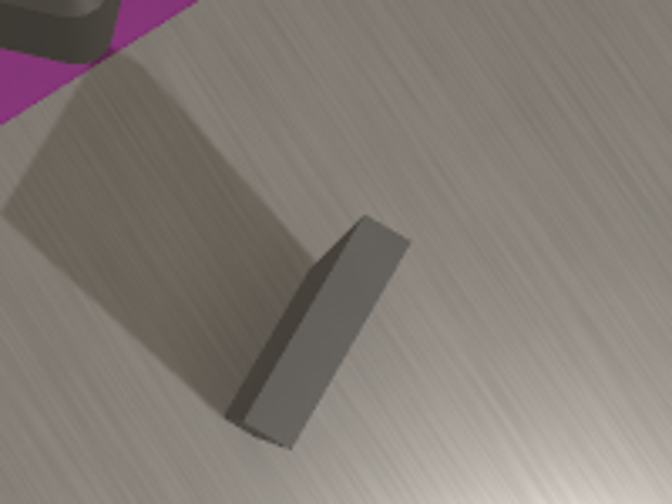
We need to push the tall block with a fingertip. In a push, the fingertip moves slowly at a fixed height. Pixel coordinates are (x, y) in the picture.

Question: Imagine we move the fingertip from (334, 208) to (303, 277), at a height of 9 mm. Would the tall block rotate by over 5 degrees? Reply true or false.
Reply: false
